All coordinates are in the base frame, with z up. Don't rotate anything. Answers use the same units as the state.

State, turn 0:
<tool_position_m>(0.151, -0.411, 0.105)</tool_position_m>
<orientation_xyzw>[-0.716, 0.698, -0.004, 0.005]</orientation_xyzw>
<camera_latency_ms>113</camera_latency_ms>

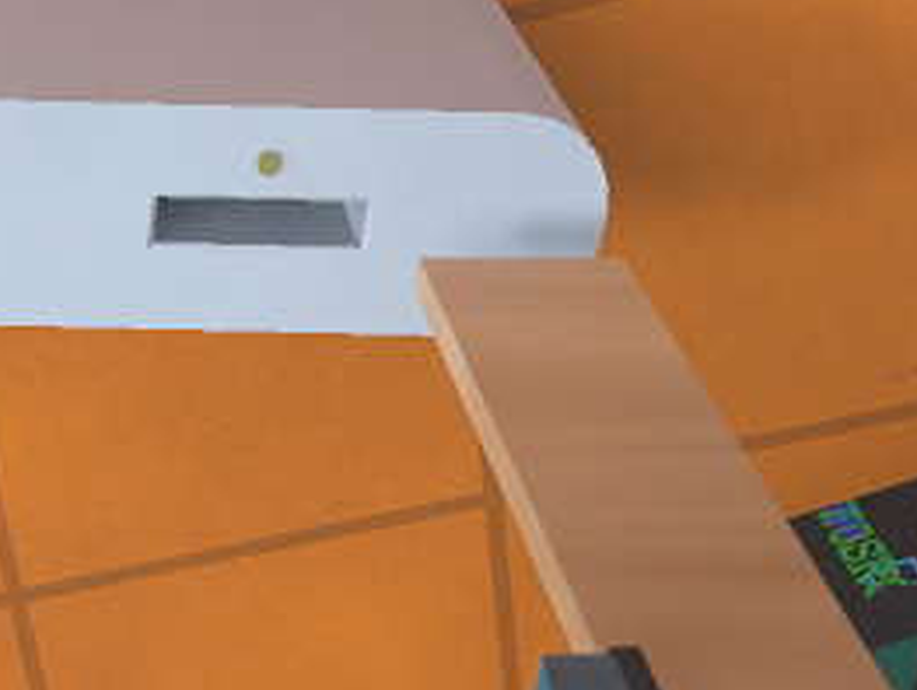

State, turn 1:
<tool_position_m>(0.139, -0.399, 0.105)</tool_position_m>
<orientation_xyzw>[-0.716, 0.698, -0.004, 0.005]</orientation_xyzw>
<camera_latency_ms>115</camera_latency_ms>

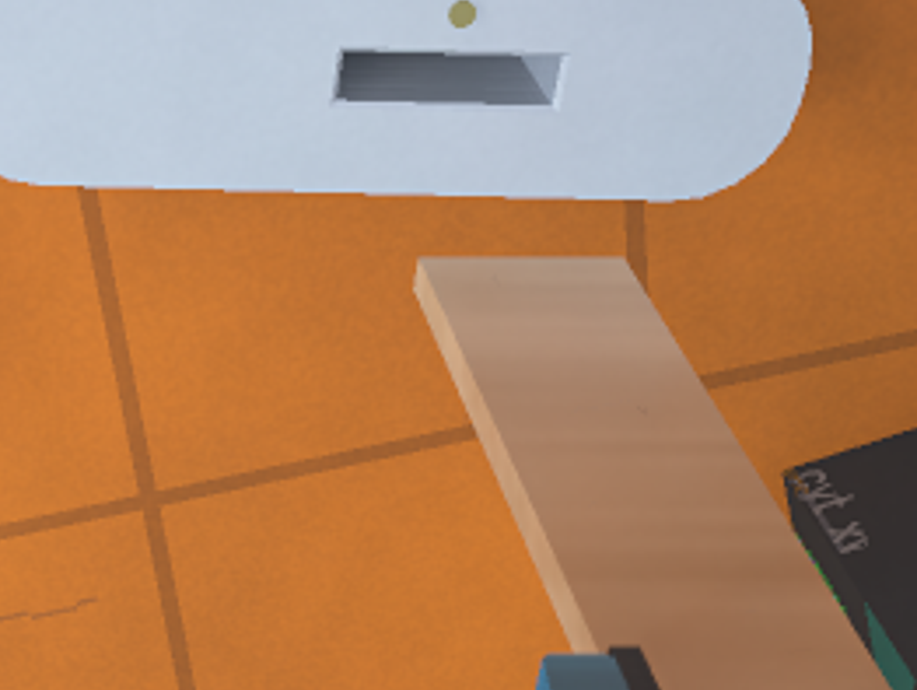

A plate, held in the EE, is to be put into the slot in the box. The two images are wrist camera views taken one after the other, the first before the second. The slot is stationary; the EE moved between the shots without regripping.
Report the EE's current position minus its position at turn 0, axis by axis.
(-0.012, 0.012, 0.000)
